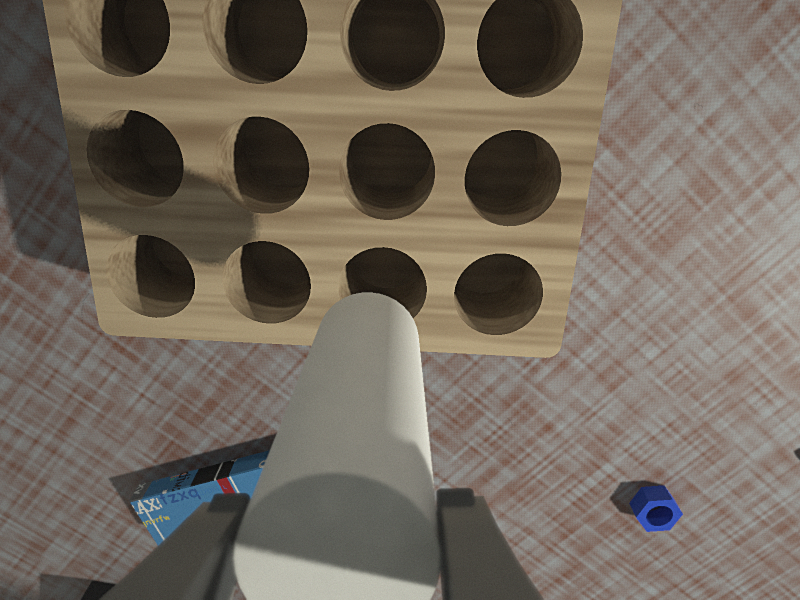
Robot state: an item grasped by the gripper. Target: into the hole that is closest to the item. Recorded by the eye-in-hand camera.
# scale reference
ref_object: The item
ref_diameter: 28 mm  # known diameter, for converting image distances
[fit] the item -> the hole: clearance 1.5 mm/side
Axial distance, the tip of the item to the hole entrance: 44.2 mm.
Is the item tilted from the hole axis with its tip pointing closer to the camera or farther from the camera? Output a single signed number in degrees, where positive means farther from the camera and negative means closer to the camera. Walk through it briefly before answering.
If it were straight, the item would be seen about 28° from end-on
It's seen about 20° from end-on
Its rear end leans 28 - 20 = 8° closer to the camera, so its tip points farther from the camera
Final answer: +8
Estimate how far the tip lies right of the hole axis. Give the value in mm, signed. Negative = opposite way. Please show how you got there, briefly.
Tip at [368, 339], hole at [382, 289]
Gap along the axis ≈ 44.2 mm
Pushed straight in, it lands at [377, 281]
Its miss has a component of 6.4 px left
Scale that way ≈ 2.87 px/mm
Offset = 6.4 / 2.87 = 2.2 mm
Final answer: -2.2
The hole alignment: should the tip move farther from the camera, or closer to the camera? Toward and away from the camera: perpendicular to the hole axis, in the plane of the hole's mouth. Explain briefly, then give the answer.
Tip at [368, 339], hole at [382, 289]
Gap along the axis ≈ 44.2 mm
Pushed straight in, it lands at [377, 281]
Its miss has a component of 7.0 px closer to the camera
Scale that way ≈ 2.66 px/mm
Offset = 7.0 / 2.66 = 2.6 mm
Final answer: Farther
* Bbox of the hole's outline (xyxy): [338, 247, 426, 329]
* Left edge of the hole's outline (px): [338, 283]
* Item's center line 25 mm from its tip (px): [363, 376]
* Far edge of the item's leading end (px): [362, 381]
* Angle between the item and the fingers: 3 degrees
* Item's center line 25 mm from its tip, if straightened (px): [361, 387]
